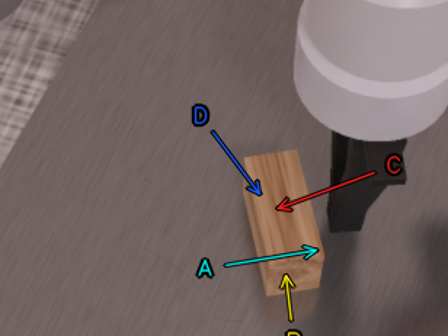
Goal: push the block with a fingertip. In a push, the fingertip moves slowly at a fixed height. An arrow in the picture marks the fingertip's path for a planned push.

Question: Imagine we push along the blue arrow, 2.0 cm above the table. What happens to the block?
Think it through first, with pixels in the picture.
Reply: The push goes from (212, 132) to (259, 193).
In the picture, it goes mostly down.
The center of mass is at (281, 222).
The push's line passes through the center of mass.
Pushing down, through the center of mass, slides it with almost no turn.
Answer: It slides along with almost no turn.
